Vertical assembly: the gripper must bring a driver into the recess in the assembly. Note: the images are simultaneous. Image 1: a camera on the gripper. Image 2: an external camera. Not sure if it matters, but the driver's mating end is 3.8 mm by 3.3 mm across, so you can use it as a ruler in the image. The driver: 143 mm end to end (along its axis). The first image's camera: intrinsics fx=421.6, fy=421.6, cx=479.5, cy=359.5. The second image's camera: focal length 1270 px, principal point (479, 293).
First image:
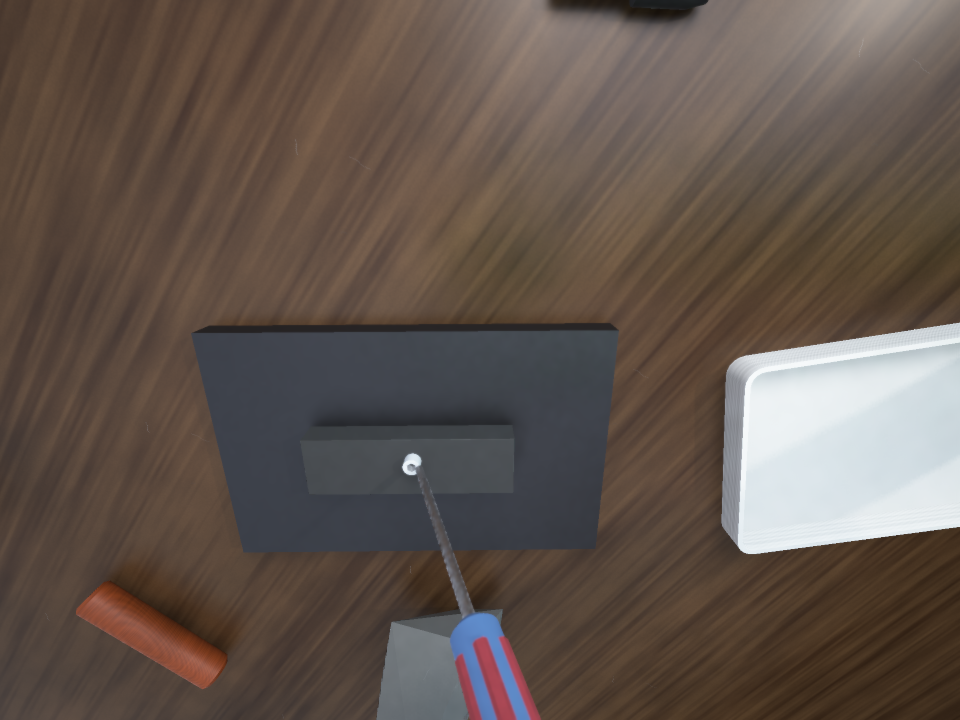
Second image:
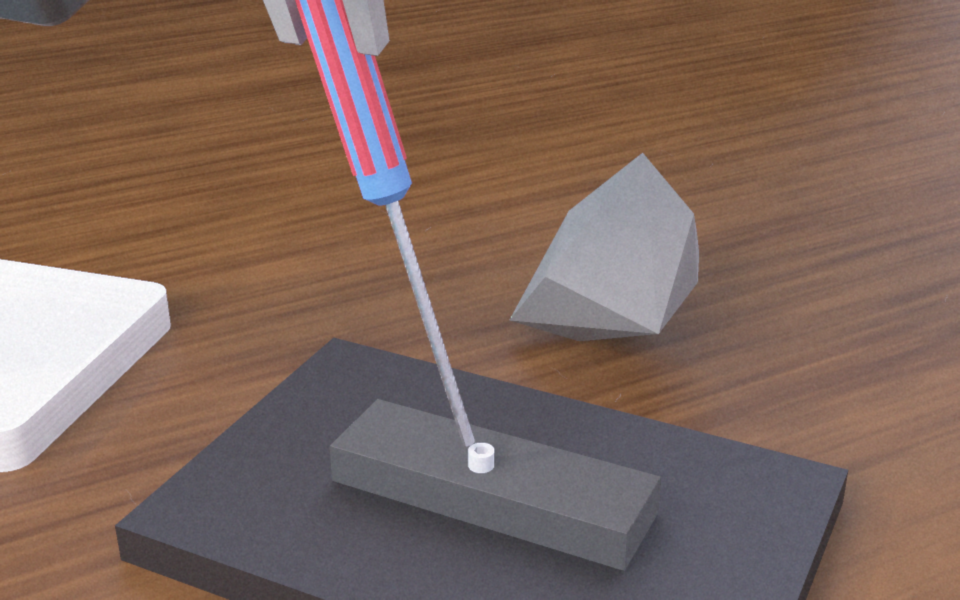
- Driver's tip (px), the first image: (418, 468)
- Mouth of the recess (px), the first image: (411, 467)
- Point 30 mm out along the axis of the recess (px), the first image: (399, 512)
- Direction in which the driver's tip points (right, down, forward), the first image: [-0.32, -0.32, 0.89]
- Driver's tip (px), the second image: (469, 443)
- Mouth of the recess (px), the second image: (481, 450)
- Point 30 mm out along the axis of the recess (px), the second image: (480, 364)
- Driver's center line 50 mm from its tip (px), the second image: (420, 292)
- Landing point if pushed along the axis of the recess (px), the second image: (469, 448)
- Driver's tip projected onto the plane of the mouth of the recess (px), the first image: (419, 466)
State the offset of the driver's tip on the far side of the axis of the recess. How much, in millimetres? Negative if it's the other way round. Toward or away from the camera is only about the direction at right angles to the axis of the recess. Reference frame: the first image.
-1.6
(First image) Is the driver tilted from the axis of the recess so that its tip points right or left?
Left
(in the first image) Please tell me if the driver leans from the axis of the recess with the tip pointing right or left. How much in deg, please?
Left, 18°
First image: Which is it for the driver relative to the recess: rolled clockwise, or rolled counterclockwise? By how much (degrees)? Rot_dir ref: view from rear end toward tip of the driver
Counterclockwise, 1°
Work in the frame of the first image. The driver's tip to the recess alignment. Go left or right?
Left
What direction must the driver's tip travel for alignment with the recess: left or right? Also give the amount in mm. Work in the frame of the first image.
Left, 3.4 mm
